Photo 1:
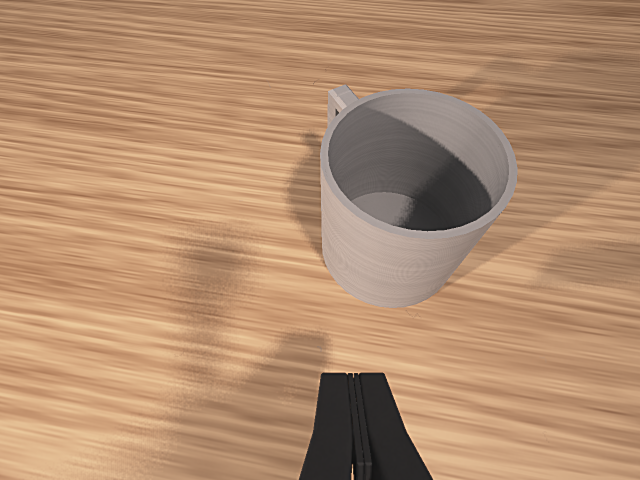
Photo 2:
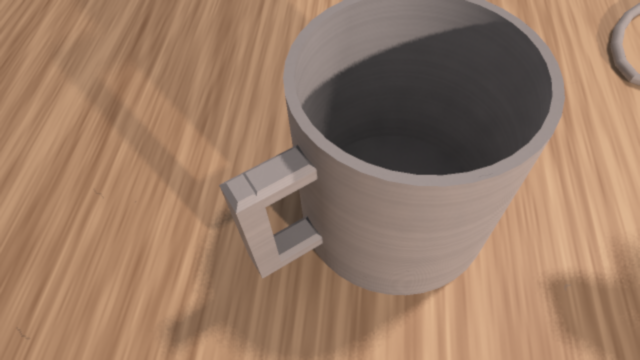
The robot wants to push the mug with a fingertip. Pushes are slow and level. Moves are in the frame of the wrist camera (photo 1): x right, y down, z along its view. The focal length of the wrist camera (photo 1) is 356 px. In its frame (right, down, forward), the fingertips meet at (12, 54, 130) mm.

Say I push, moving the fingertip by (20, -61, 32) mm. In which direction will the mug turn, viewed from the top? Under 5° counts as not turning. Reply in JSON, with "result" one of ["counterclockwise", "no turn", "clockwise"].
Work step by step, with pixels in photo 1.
The push goes from (352, 388) to (389, 226).
In photo 1, it goes mostly up.
The center of mass is at (391, 207). Projected to the push's height, it's at (401, 171).
The push's line passes through the center of mass.
Pushing up, through the center of mass, slides it with almost no turn.
Answer: {"result": "no turn"}
